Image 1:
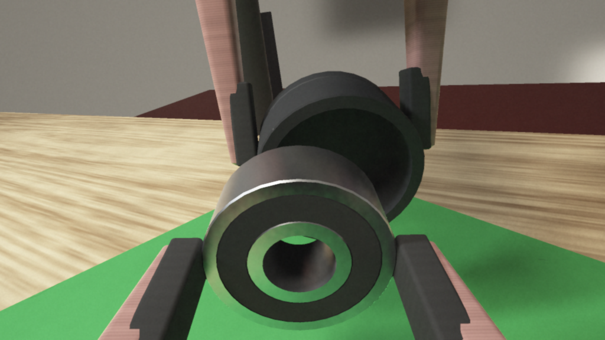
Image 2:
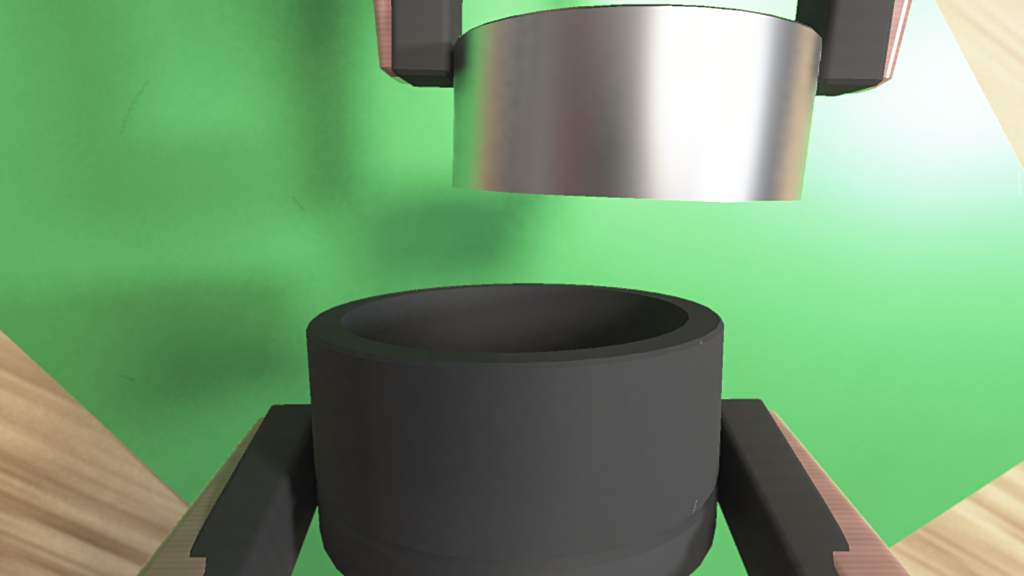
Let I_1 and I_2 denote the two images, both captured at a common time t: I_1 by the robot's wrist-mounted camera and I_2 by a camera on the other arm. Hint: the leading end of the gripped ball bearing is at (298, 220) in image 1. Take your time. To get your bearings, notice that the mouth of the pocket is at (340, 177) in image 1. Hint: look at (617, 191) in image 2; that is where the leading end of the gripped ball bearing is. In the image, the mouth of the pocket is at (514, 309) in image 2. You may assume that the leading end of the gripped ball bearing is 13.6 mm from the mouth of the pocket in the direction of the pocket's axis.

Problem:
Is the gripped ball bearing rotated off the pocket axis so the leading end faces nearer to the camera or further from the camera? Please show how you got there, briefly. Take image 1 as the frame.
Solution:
If it were straight, the gripped ball bearing would be seen about 38° from end-on
It's seen about 35° from end-on
Its tail end leans 38 - 35 = 3° nearer to the camera, so its leading end points further from the camera
Answer: Further

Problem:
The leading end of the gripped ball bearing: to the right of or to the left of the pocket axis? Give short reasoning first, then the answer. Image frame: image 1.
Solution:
Leading end at (298, 220), pocket at (340, 177)
Gap along the axis ≈ 13.6 mm
Pushed straight in, it lands at (295, 189)
Its miss has a component of 46.5 px to the left
Scale that way ≈ 3.65 px/mm
Offset = 46.5 / 3.65 = 12.7 mm
Answer: Left

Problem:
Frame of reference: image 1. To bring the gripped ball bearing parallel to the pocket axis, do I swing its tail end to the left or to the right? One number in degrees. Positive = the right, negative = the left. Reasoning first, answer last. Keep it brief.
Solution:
Leading end at (298, 220)
10 mm back along its center line: (299, 247)
If it were straight, that would be at (301, 249)
The difference has a component of 1.9 px to the left
At about 4.63 px/mm, that's 1.9 / 4.63 = 0.4 mm
Its tail end leans asin(0.4 / 10) = 2° that way, so its leading end points to the right
Answer: 2

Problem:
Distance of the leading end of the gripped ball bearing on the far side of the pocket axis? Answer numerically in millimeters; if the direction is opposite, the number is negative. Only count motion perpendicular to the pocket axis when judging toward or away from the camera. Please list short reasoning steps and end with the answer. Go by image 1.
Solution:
Image 1: leading end at (298, 220), pocket at (340, 177)
Image 2: leading end at (617, 191), pocket at (514, 309)
Let g be the gap along the axis, d the offset away from image 1's camera, and s the offset to the right in image 1
s ≈ -12.8 mm
In image 1 it looks 6.8 mm out along the axis: 0.54 g + 0.83 d + 0.11 s = 6.8
In image 2 it looks 13.8 mm out along the axis: 0.98 g + 0.18 d - 0.02 s = 13.8
Solving: g = 13.6 mm, d = 1.0 mm
Answer: 1.0
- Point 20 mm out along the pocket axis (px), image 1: (356, 223)
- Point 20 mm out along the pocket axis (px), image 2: (511, 134)
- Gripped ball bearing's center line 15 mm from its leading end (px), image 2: (627, 57)
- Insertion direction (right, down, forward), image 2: [0.02, 0.99, 0.14]
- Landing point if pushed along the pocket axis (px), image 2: (616, 304)

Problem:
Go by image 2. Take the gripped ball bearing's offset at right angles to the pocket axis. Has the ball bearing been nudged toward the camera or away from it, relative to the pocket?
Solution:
Away from it
